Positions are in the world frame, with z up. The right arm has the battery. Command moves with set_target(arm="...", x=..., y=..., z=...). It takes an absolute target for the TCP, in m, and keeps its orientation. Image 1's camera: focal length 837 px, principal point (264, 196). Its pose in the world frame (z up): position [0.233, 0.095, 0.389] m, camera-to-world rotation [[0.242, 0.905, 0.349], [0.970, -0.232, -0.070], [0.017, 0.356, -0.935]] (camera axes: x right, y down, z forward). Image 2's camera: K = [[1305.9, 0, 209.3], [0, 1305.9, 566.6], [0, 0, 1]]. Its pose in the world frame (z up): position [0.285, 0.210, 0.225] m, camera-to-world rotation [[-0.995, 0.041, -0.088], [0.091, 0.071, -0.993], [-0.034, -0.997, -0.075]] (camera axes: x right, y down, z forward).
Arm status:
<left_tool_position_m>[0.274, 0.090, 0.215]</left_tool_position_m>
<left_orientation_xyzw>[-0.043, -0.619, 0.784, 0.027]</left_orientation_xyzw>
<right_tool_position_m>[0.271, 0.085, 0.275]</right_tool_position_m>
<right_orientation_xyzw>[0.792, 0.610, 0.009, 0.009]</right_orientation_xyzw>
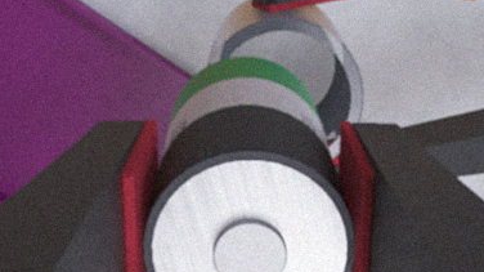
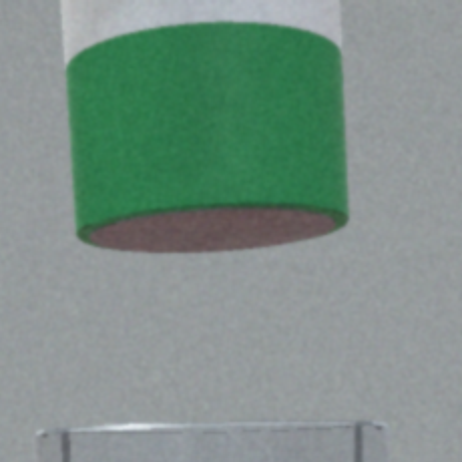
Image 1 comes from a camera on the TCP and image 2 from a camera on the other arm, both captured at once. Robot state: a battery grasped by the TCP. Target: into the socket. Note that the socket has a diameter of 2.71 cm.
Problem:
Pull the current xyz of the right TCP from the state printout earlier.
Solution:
[0.271, 0.085, 0.275]

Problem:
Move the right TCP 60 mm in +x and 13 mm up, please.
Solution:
set_target(arm="right", x=0.331, y=0.085, z=0.288)

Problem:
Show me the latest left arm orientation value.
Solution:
[-0.043, -0.619, 0.784, 0.027]
